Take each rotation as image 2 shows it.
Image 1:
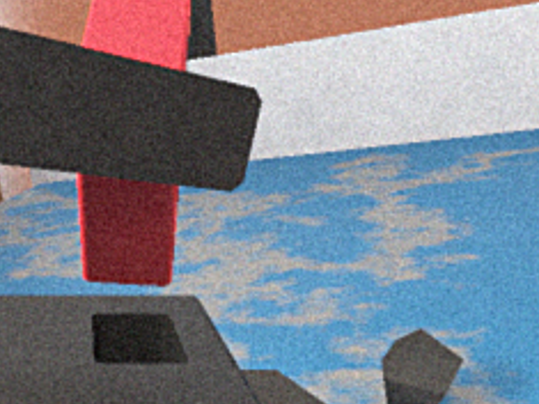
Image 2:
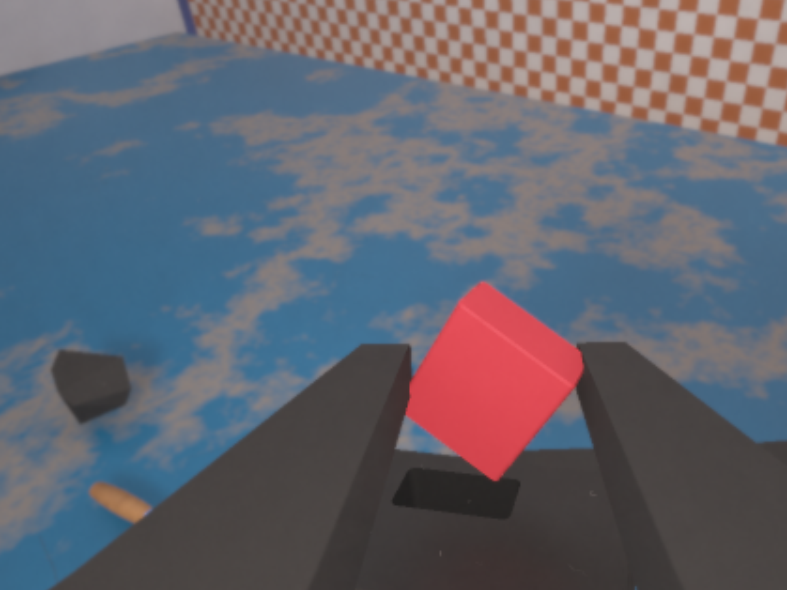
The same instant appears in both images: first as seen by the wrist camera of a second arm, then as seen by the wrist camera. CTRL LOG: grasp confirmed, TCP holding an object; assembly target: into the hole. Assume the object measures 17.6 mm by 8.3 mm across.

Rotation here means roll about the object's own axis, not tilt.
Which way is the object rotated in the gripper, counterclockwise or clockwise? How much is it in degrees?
25 degrees clockwise
